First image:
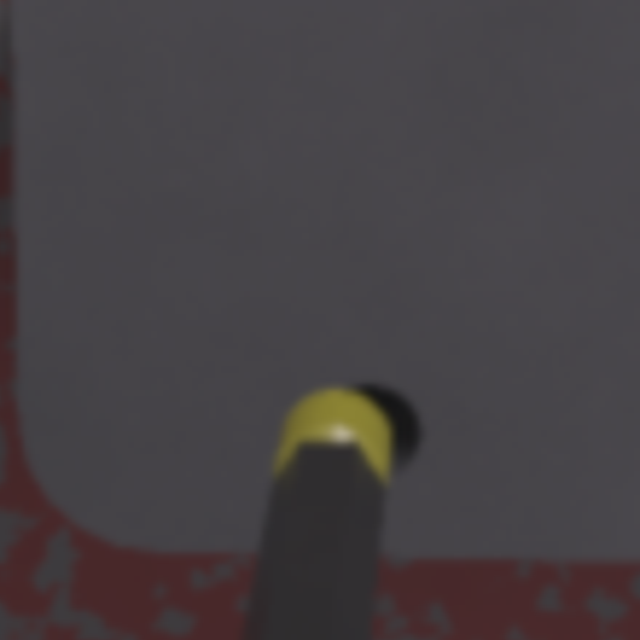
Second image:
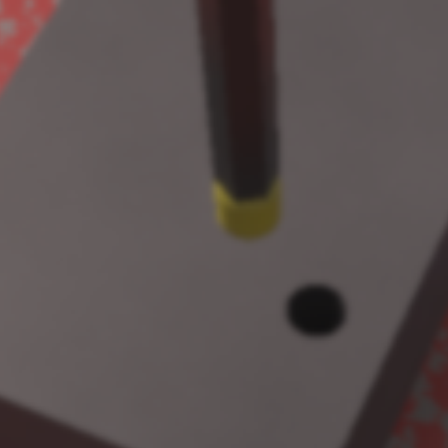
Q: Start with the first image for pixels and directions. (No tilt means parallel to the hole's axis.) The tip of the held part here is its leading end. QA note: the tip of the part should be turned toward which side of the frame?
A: Left
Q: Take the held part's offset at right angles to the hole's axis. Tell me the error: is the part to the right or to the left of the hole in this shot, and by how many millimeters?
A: To the left, 2.5 millimeters
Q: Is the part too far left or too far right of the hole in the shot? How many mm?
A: Left, 2.5 mm
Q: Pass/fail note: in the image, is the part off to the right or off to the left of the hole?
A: Off to the left
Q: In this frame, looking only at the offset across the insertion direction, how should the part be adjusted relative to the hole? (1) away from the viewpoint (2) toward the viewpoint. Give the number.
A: 1
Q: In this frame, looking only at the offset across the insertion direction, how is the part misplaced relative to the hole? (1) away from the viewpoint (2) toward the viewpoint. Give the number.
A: 2
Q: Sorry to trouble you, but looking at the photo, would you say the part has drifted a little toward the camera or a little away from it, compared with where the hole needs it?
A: toward
